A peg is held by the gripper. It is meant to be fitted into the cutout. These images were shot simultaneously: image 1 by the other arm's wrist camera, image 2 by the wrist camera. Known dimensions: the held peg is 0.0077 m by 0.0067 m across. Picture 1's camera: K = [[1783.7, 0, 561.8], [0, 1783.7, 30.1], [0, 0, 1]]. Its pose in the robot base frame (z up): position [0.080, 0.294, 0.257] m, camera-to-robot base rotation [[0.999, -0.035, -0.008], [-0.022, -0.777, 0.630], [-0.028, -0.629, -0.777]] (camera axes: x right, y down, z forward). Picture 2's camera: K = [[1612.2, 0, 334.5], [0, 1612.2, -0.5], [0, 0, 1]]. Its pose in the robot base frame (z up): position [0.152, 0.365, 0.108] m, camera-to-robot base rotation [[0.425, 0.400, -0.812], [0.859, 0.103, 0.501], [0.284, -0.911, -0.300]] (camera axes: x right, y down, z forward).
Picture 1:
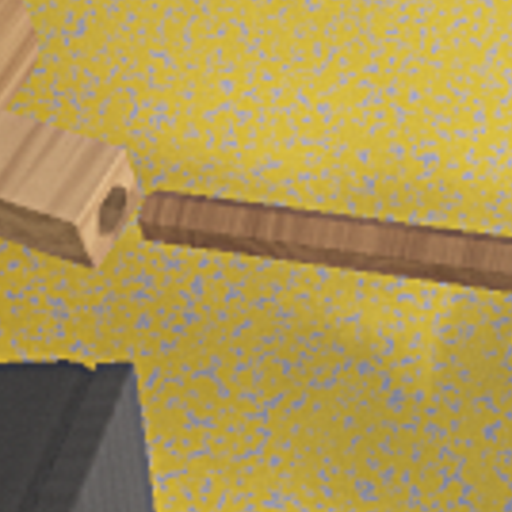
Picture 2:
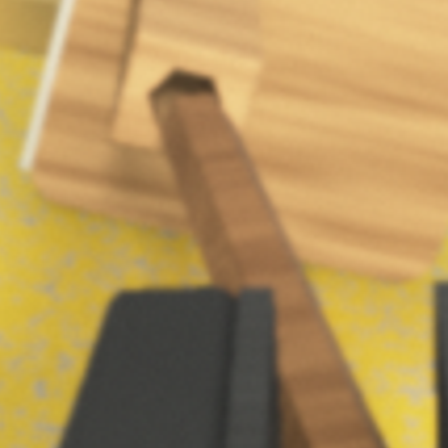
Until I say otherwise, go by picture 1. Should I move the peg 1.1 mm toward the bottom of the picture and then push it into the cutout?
No. Swing the peg's rear end 9° toward the bottom of the picture, pivoting on its tip. Roll it 19° clockwise, as seen from its rear end. Then make that move, and push it straight in.
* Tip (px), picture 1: (149, 214)
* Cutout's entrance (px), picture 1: (111, 210)
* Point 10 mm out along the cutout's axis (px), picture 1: (172, 230)
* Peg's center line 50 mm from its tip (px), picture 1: (481, 260)
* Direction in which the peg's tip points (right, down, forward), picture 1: [-0.96, -0.10, 0.25]
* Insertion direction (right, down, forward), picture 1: [-0.93, -0.26, 0.25]
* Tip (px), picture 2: (195, 125)
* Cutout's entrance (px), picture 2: (185, 103)
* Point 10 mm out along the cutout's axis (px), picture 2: (183, 143)
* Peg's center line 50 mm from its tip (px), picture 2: (290, 357)
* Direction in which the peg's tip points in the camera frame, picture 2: [-0.22, -0.27, 0.94]
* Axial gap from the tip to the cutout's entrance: 5.8 mm
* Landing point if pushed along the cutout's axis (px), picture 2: (196, 103)
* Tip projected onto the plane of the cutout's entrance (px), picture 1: (115, 203)

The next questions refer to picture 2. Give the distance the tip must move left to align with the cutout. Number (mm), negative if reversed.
1.1

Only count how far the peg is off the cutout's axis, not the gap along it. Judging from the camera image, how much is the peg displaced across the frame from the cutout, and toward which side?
1.1 mm toward the right

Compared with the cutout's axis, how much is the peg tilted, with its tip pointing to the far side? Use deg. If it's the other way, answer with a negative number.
4

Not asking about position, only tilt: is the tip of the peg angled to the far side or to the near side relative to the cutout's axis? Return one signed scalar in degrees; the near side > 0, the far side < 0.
-4
